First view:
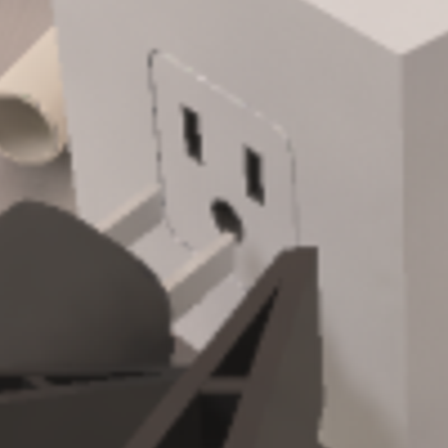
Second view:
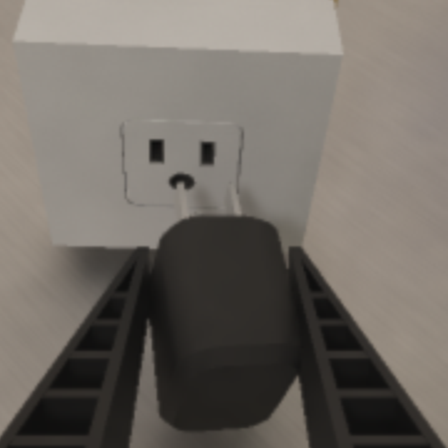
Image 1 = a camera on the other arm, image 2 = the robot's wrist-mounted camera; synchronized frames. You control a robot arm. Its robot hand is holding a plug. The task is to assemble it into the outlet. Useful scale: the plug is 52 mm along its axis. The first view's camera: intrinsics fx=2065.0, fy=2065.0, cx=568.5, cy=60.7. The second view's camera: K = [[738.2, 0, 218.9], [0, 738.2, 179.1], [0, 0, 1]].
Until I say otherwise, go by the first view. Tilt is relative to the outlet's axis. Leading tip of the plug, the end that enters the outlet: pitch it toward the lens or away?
Toward the lens

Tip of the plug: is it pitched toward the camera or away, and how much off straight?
Away, 4°

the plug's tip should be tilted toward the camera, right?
yes

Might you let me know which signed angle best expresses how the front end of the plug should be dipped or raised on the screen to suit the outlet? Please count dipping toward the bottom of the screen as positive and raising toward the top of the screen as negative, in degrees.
+8°

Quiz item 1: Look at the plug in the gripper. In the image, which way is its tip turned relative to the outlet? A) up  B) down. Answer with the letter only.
A

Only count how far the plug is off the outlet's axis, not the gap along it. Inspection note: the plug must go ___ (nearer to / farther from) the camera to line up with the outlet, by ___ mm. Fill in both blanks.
Farther from, 1.3 mm

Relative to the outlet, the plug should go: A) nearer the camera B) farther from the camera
B

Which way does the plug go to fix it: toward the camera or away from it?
Away from the camera, 1.3 mm.

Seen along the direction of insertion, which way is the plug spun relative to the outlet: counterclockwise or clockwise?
It's spun clockwise.

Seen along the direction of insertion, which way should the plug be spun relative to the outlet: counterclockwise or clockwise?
It should be spun counterclockwise.

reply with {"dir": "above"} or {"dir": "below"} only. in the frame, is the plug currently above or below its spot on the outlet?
{"dir": "below"}

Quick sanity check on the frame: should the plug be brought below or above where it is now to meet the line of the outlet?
Above

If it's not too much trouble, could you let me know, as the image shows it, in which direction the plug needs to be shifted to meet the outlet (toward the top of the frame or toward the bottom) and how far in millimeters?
Toward the top of the frame, 5.8 mm
